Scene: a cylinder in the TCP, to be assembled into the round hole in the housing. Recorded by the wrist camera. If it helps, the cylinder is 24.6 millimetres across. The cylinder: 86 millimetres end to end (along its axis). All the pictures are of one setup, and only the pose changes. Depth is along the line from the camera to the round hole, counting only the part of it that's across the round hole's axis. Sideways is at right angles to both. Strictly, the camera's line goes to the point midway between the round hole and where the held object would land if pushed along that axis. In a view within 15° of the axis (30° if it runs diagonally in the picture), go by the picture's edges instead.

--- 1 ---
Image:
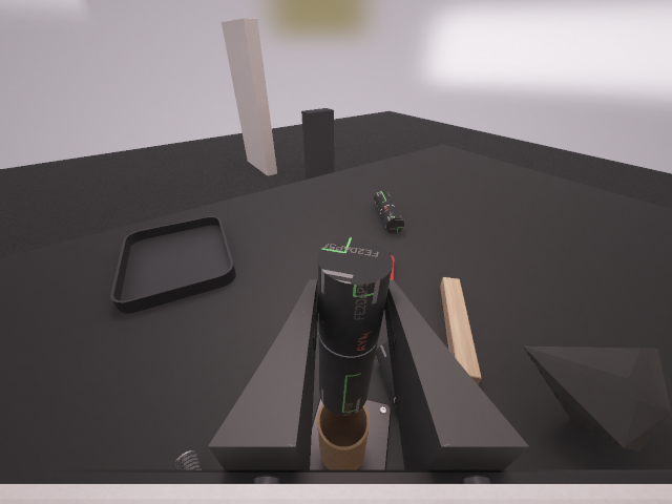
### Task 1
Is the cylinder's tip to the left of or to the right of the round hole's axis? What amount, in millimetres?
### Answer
0.5 mm left
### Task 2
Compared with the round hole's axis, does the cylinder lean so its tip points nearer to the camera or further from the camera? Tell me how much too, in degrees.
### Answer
0°
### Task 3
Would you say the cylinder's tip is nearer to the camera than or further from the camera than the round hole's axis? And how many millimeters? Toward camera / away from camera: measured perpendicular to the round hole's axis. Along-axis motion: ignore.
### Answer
5.0 mm further
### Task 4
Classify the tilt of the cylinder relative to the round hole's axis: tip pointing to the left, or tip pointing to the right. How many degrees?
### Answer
2° left
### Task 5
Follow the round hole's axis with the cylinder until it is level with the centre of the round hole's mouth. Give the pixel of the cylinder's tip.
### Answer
[342, 409]

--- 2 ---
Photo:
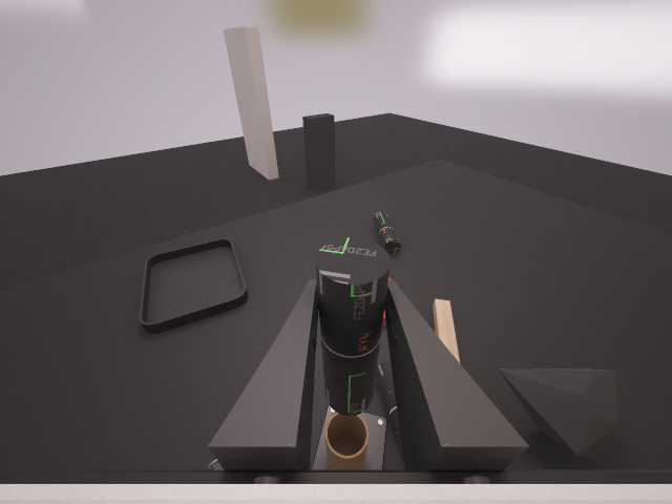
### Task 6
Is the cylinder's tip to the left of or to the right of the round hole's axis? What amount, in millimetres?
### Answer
0.3 mm right
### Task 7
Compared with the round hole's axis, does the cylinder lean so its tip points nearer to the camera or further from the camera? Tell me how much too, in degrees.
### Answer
0°
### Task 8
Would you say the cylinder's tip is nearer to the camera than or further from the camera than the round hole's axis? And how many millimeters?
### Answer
4.3 mm nearer
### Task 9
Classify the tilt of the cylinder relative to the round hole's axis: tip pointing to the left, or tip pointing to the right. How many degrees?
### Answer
0°
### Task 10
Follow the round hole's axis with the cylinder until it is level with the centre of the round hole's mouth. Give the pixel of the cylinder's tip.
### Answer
[346, 440]

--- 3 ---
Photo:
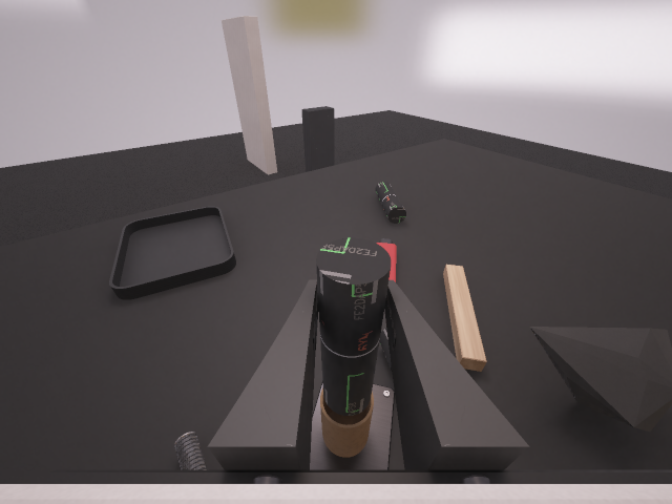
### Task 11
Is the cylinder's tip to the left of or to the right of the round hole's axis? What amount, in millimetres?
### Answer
0.0 mm
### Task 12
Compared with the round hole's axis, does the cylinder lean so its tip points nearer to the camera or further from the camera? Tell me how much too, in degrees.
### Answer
0°
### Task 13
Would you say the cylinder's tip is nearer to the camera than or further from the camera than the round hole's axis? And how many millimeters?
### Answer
0.0 mm
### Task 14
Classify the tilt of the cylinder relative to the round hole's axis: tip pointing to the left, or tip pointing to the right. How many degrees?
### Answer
0°
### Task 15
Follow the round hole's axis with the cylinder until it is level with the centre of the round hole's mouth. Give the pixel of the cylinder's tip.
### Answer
[346, 398]

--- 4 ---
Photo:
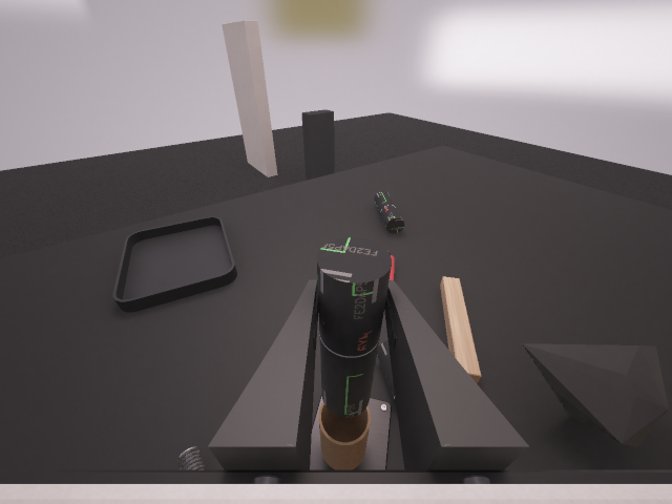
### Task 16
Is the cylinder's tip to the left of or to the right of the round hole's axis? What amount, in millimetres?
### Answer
0.2 mm right
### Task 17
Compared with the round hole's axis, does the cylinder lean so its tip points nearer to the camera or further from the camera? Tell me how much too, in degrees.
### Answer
1° nearer
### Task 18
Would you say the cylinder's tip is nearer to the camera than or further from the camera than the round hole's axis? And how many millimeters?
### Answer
2.0 mm further
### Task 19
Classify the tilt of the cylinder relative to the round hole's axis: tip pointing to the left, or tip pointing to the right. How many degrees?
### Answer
1° left
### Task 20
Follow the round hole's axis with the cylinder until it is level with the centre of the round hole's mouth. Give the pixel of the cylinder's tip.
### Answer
[345, 411]

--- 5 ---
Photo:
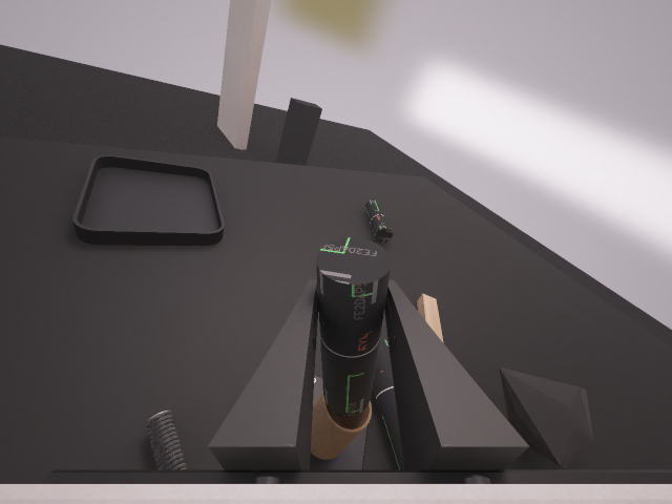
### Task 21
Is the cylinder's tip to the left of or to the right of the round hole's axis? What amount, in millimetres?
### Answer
4.0 mm left
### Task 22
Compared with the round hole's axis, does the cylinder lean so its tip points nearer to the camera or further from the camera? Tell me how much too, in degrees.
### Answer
13° further
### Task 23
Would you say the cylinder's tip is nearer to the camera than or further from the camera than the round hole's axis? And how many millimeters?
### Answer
3.9 mm nearer
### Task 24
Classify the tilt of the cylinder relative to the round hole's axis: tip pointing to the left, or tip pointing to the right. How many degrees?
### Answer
15° right
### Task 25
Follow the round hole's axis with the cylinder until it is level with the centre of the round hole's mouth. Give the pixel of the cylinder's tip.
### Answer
[338, 402]

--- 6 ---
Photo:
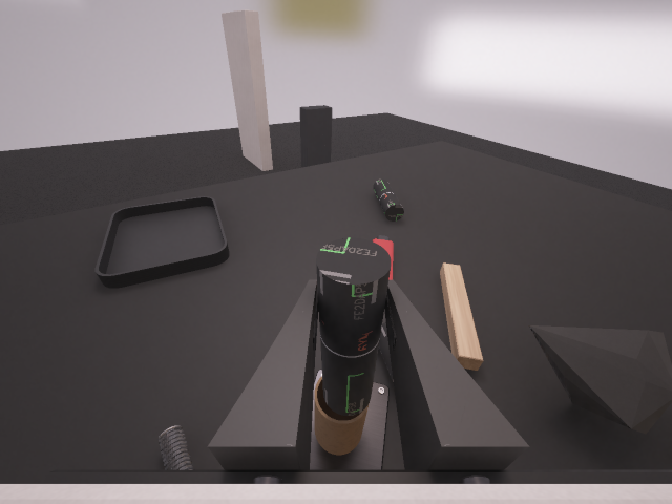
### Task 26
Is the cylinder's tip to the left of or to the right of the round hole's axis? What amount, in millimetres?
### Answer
2.3 mm right
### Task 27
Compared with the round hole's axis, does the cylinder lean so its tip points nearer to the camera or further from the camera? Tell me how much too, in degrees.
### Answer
0°
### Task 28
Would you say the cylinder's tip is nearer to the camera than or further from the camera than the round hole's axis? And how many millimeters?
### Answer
1.6 mm further
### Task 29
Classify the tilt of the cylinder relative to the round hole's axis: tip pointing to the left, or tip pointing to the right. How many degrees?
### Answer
2° right
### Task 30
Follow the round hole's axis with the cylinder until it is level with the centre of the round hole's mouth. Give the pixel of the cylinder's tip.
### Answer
[347, 391]

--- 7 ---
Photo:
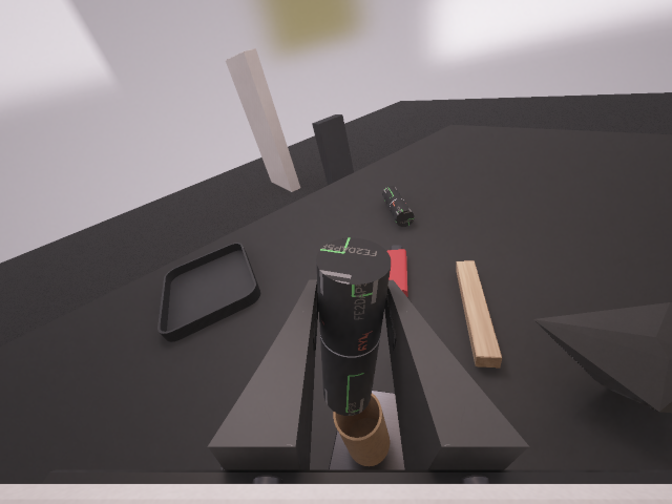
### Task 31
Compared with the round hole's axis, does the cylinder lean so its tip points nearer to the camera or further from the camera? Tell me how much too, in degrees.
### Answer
5° further
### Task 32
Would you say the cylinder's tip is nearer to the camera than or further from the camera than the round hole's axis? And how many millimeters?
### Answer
1.8 mm nearer
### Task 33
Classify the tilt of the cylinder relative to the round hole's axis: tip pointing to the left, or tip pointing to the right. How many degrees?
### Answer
12° left
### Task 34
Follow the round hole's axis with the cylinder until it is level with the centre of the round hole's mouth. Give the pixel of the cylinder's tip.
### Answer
[357, 416]

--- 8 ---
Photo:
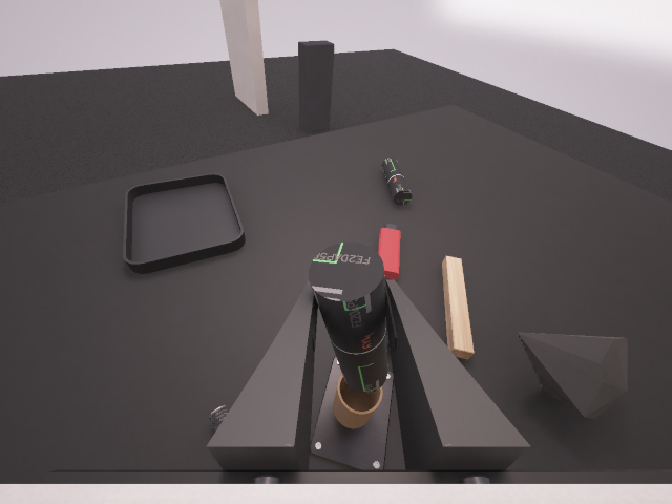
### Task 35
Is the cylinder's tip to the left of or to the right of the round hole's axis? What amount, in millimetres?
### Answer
1.9 mm left
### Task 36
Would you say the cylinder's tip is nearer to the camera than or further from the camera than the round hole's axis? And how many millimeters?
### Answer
1.0 mm nearer
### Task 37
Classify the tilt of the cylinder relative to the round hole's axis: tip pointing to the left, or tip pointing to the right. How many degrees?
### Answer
12° right
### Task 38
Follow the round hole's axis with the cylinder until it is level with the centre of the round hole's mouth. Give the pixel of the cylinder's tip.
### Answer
[356, 388]
